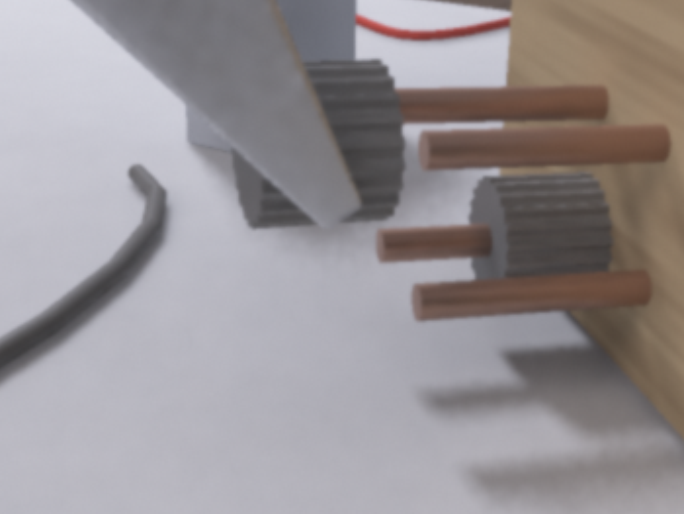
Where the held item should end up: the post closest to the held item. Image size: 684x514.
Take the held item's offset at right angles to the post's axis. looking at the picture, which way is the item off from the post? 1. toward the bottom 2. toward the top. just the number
2
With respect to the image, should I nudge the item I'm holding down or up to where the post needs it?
down
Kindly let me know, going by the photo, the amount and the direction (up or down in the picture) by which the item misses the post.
Up, 1.8 mm
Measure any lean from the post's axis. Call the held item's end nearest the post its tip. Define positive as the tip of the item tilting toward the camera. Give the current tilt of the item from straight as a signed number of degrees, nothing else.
-3
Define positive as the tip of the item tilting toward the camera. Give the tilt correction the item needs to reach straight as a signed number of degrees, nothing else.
3
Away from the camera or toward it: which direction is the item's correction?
Away from the camera.
